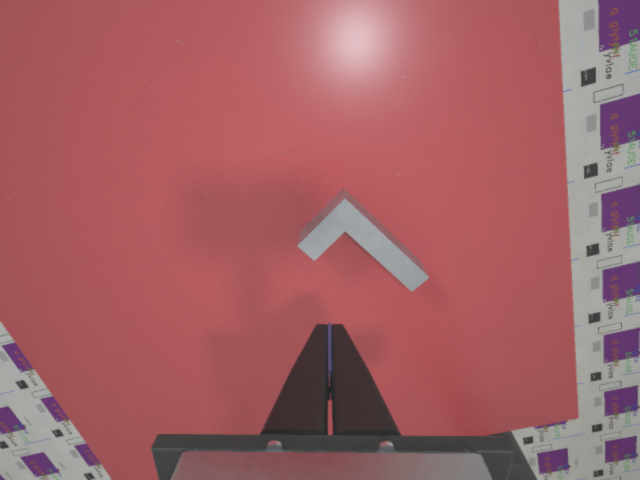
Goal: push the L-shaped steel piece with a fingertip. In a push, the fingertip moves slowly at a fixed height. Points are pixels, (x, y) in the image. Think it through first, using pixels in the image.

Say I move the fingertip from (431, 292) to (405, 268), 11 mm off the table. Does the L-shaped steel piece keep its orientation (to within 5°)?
Center of mass: (362, 237)
Looking along the push, its line passes 4 mm right of the center of mass.
That leaves almost no lever to turn it.
Answer: Yes
